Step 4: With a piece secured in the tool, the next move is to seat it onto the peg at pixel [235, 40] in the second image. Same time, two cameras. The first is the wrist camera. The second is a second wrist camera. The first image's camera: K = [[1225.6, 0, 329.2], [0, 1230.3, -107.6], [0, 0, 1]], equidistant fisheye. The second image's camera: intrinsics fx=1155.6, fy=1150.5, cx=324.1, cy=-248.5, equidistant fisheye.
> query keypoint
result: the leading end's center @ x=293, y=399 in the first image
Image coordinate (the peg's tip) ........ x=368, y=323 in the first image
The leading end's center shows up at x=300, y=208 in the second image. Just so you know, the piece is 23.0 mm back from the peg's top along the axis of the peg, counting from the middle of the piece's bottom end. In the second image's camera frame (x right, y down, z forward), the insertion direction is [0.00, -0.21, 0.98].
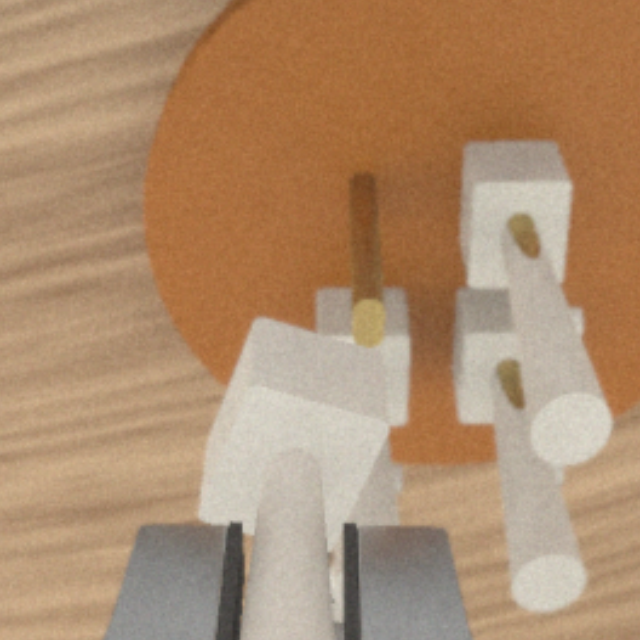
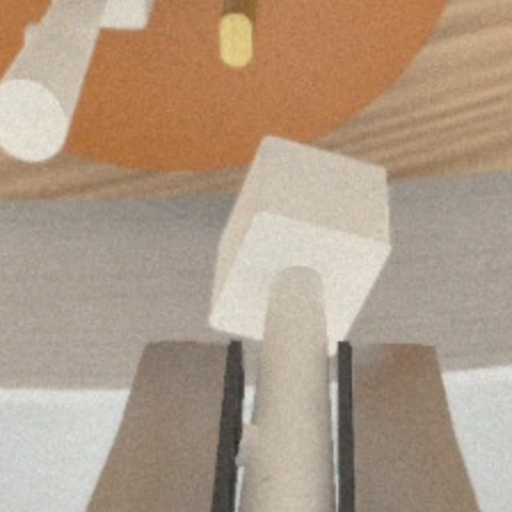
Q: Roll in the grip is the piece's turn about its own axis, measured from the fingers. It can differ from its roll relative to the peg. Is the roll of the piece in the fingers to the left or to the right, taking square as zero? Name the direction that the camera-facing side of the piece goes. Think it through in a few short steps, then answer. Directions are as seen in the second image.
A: Across its leading end, its midline runs from x=240, y=191 to x=360, y=224
Square in the fingers, that would run from x=237, y=207 to x=364, y=208
So it's rolled about 19° to the right
So: Right
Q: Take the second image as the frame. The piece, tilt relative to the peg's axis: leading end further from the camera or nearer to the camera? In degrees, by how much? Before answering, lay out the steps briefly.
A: Leading end at x=300, y=208
30 mm back along its center line: x=290, y=443
If it were straight, that would be at x=293, y=423
The difference has a component of 21.0 px further from the camera
At about 8.66 px/mm, that's 21.0 / 8.66 = 2.4 mm
Its tail end leans asin(2.4 / 30) = 5° that way, so its leading end points nearer to the camera
So: Nearer, 5°
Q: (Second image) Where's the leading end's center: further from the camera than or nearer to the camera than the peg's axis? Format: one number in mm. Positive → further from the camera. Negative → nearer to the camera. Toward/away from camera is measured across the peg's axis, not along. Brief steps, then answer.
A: The second image: leading end at x=300, y=208, peg at x=235, y=40
The first image: leading end at x=293, y=399, peg at x=368, y=323
Let g be the gap along the axis, d the offset away from the second image's camera, and s the offset to the right in the second image
s ≈ 8.4 mm
In the second image it looks 15.6 mm out along the axis: 0.45 g + 0.89 d - 0.06 s = 15.6
In the first image it looks 6.8 mm out along the axis: 0.57 g - 0.81 d - 0.13 s = 6.8
Solving: g = 23.0 mm, d = 6.5 mm
So: 6.5
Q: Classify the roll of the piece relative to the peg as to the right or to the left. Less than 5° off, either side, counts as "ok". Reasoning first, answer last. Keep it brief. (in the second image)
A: Across its leading end, its midline runs from x=240, y=191 to x=360, y=224
Matched to the peg, that would run from x=237, y=207 to x=364, y=208
So it's rolled about 19° to the right
So: Right
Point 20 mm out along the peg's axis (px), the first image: x=374, y=438
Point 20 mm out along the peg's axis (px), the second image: x=221, y=129
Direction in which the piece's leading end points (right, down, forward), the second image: [0.01, -0.28, 0.96]
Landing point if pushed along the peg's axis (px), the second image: x=304, y=96
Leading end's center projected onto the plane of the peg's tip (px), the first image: x=299, y=269
